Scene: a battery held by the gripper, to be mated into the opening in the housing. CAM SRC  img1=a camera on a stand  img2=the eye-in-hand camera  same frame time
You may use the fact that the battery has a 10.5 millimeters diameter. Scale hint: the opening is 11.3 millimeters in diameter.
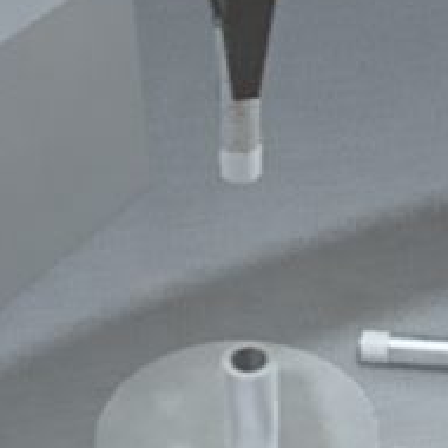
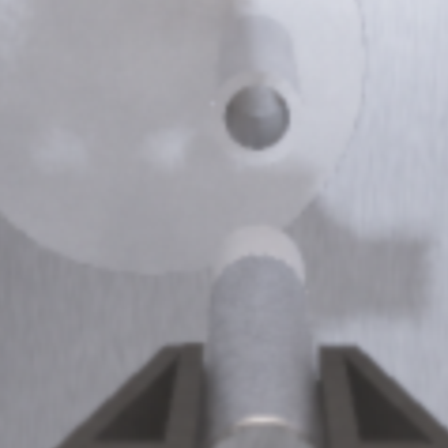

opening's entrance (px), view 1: [249, 359]
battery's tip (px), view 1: [241, 172]
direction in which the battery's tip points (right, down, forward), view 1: [0.02, 0.71, 0.70]
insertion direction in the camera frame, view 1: [0.02, 0.72, 0.70]
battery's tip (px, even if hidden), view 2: [257, 268]
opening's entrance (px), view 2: [257, 117]
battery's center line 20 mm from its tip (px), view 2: [259, 347]
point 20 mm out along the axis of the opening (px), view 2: [257, 151]
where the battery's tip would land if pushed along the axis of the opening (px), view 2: [256, 116]
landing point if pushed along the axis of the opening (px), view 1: [249, 359]
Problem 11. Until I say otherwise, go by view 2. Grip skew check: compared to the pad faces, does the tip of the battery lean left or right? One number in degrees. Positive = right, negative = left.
-1
